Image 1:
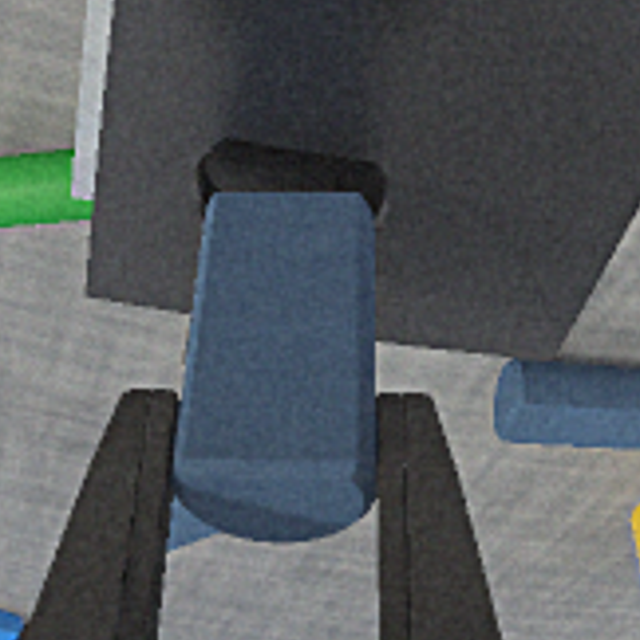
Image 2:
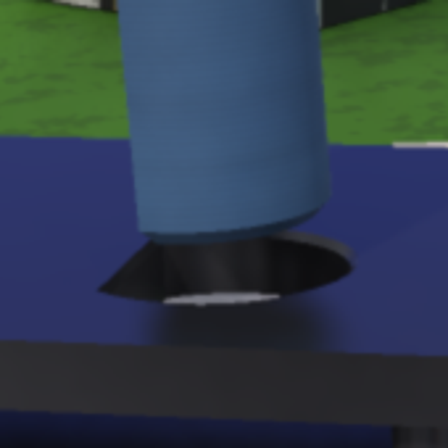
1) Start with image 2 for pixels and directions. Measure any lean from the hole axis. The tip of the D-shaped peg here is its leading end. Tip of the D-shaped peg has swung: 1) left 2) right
2
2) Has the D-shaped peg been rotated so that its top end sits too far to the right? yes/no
no
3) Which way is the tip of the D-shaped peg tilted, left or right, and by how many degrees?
Right, 2 degrees
